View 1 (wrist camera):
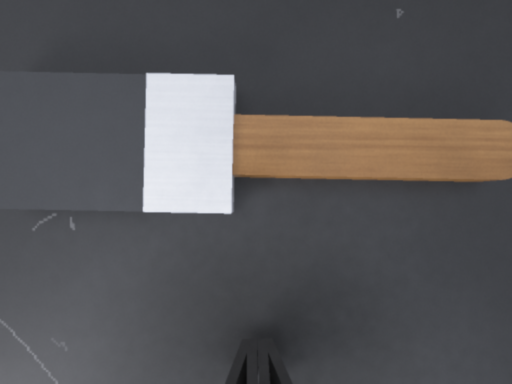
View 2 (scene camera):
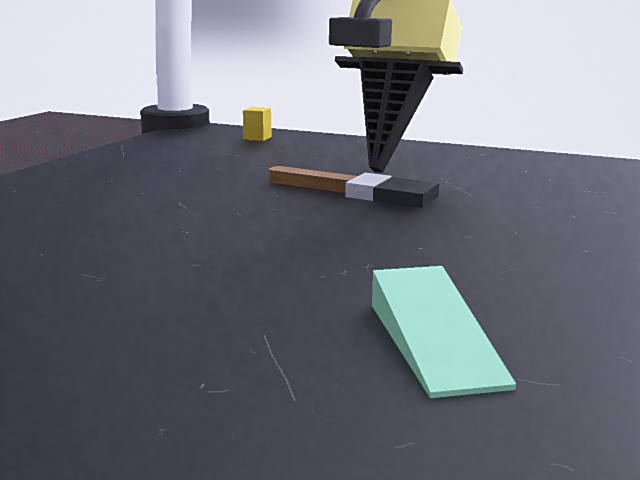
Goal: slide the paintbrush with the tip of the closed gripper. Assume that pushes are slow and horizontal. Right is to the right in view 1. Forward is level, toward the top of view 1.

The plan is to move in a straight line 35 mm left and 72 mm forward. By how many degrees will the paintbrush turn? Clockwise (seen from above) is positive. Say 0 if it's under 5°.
20

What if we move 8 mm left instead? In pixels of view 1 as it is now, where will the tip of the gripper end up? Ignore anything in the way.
(231, 357)

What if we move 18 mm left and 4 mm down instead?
(202, 352)
